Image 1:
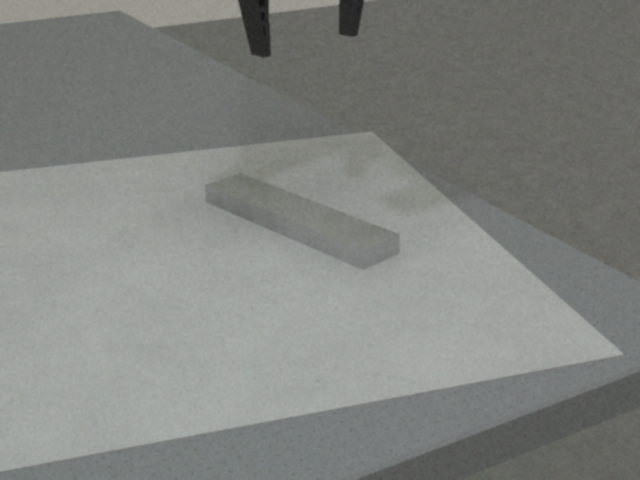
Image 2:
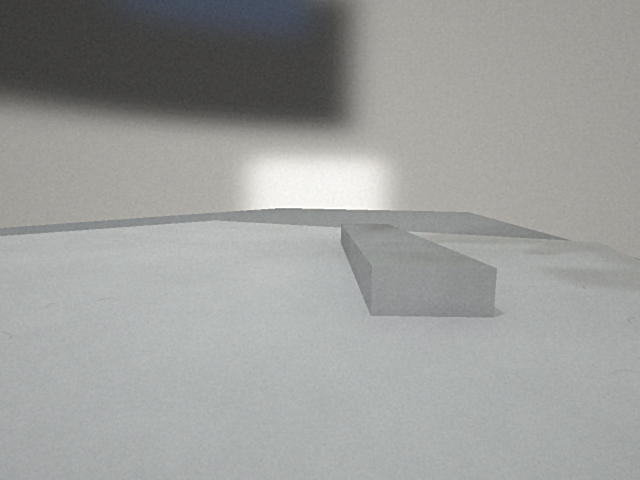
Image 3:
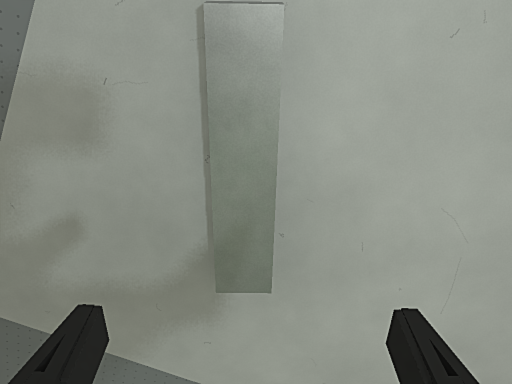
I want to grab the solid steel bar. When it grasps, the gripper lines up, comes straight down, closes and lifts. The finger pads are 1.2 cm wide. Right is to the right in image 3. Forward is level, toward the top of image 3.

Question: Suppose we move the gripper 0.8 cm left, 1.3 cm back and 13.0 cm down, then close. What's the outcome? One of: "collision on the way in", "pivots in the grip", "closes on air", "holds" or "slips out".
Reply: holds

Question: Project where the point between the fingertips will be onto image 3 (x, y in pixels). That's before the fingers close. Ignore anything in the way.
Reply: (236, 161)

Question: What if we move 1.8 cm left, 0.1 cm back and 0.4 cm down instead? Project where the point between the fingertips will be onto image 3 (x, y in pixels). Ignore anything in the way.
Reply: (179, 313)
